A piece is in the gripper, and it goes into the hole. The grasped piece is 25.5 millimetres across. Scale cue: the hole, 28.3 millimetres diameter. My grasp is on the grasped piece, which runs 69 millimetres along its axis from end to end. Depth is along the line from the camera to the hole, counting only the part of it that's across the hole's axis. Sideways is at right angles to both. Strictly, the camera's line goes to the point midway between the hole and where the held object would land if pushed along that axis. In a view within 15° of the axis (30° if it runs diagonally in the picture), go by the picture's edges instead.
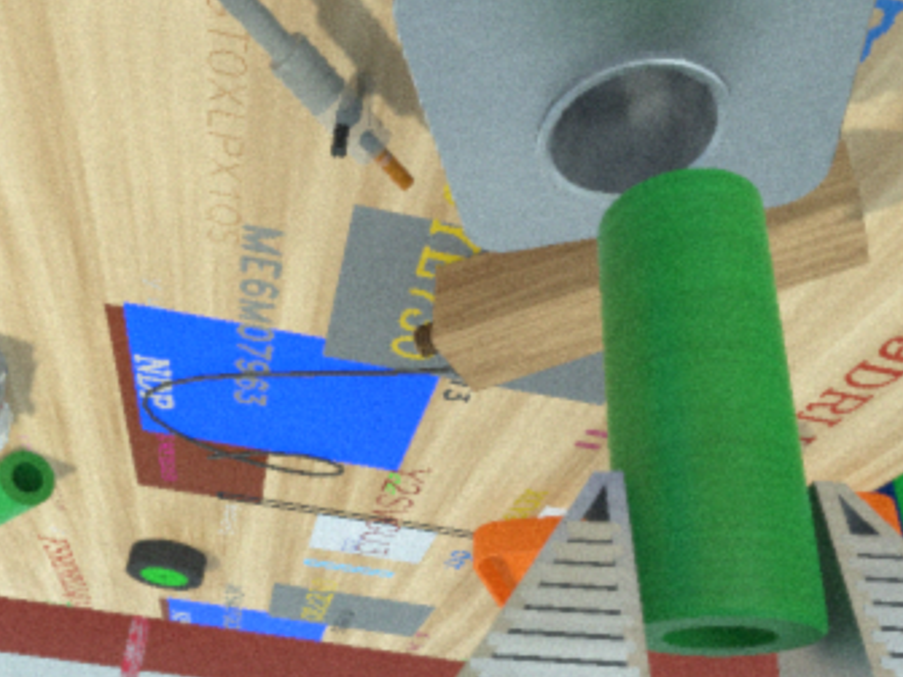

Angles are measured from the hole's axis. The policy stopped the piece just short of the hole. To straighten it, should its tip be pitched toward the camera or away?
Its tip should be pitched toward the camera.
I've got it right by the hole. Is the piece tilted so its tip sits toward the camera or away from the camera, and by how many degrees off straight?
Tip away from the camera, 1.8°
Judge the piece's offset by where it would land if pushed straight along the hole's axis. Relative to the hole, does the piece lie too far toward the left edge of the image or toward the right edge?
It lies too far toward the right edge.
